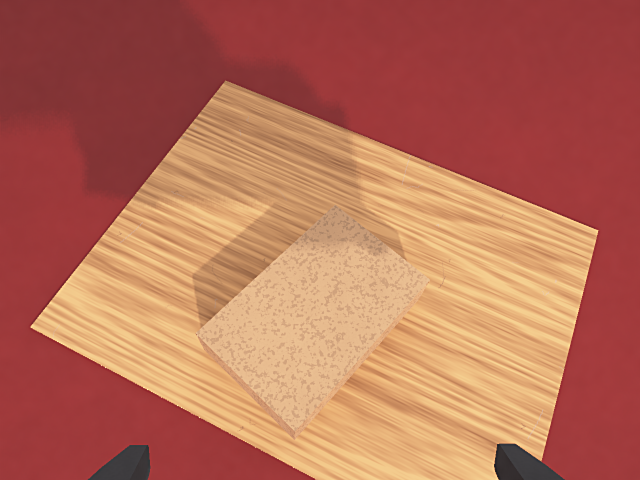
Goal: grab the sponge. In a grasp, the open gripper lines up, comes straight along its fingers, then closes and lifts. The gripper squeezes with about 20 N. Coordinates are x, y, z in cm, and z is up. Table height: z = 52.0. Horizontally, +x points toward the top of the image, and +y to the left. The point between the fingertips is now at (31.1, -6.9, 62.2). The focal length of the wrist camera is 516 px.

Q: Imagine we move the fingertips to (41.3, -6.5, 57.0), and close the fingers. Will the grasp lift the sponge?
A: No.

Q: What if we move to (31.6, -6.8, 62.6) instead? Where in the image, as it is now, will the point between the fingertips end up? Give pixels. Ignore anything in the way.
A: (323, 436)

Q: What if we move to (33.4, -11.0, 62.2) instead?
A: (449, 383)
